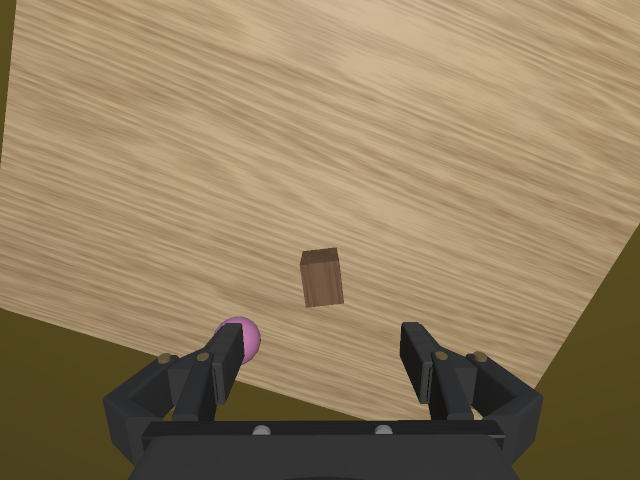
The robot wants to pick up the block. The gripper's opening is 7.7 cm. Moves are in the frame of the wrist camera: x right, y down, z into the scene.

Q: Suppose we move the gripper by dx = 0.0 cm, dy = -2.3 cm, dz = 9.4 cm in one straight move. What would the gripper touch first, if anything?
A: Nothing

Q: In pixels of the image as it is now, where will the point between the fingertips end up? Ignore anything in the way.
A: (321, 272)

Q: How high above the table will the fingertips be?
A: 0.6 cm
